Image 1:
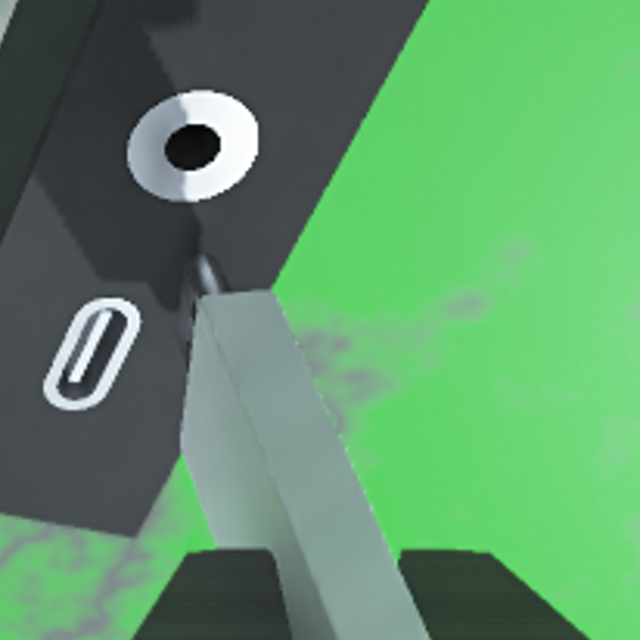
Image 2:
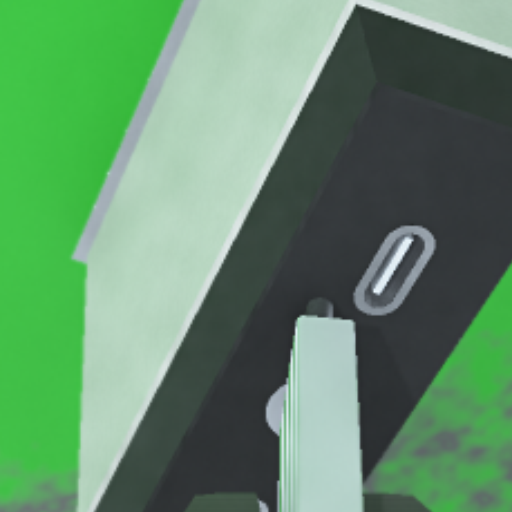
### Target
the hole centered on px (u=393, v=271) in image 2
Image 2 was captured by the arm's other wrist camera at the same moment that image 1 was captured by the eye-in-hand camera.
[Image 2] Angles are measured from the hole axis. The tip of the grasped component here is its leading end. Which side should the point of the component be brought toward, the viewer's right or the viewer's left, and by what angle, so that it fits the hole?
The viewer's left, 4°
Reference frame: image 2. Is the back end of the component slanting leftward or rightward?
It slants leftward.
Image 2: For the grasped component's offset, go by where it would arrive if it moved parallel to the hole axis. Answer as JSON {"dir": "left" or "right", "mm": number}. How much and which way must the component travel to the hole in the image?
{"dir": "right", "mm": 8}
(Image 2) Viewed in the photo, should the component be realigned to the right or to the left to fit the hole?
Right
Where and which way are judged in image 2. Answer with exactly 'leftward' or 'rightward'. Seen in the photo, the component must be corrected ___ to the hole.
rightward
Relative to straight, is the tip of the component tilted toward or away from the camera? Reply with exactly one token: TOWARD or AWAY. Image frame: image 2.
AWAY
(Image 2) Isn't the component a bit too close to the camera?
No
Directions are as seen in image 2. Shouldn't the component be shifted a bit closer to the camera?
Yes
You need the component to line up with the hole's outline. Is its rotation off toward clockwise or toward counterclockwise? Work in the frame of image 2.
It's off toward counterclockwise.
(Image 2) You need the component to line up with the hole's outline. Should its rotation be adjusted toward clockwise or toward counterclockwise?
It should be adjusted toward clockwise.
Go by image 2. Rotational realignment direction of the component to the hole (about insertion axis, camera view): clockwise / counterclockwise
clockwise
